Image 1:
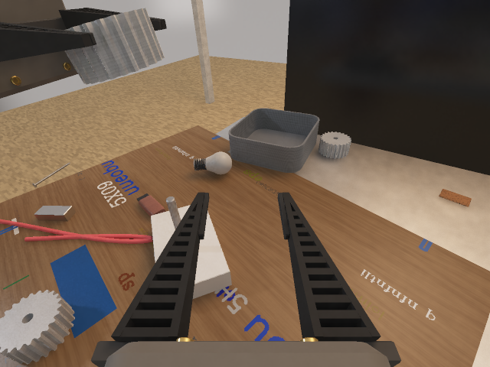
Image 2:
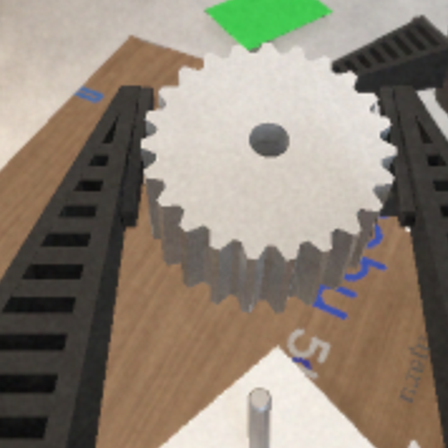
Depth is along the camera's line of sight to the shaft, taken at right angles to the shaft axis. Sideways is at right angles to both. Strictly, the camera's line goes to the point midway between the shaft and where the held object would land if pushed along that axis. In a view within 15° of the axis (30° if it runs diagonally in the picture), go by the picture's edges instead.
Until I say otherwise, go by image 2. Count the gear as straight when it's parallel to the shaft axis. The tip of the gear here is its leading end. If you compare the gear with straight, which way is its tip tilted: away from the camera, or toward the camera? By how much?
Away from the camera, 10 degrees
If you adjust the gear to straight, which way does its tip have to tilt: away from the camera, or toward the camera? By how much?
Toward the camera, 10 degrees
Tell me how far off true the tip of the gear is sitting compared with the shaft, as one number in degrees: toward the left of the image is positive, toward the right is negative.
3°
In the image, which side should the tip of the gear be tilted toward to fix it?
Right
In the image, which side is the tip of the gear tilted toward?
Left
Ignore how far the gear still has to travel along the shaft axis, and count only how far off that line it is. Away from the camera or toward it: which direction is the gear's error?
Toward the camera.
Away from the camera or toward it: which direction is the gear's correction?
Away from the camera.
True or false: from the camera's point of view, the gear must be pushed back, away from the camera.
True
